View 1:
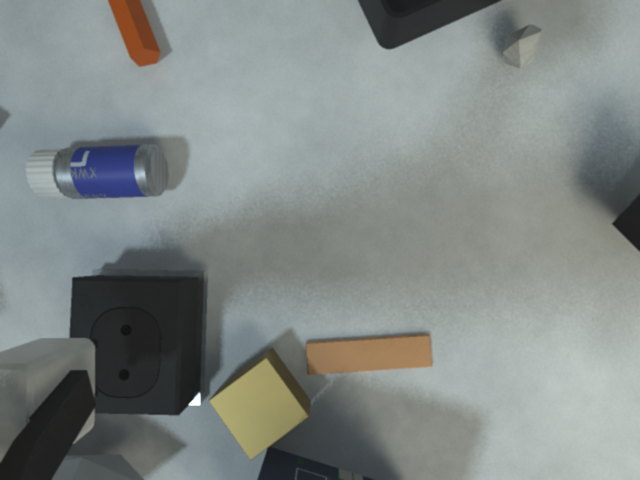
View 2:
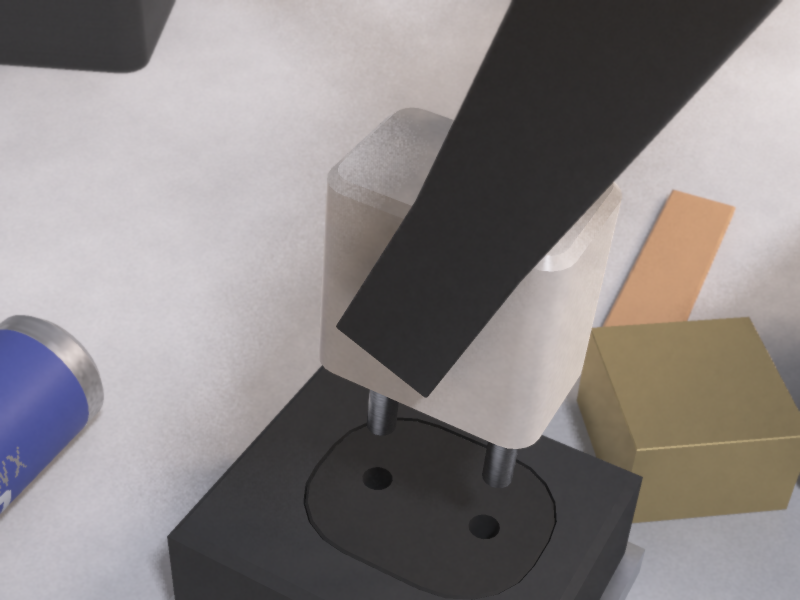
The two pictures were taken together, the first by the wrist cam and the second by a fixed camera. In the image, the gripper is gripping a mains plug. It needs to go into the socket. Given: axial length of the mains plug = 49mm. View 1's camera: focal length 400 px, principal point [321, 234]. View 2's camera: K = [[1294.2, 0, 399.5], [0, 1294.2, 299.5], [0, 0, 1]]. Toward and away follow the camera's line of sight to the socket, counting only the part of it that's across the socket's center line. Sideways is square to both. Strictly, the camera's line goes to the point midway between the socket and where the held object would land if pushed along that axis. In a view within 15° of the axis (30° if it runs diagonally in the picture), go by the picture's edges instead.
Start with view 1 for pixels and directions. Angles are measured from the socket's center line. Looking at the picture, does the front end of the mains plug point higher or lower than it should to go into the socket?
higher

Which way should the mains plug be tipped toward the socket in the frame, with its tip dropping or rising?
dropping

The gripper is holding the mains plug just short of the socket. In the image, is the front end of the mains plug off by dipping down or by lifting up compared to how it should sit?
up

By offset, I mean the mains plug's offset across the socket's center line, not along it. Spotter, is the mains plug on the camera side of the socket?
No

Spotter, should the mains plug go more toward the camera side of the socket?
Yes

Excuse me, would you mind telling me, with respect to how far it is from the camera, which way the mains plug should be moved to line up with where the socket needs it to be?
Nearer the camera
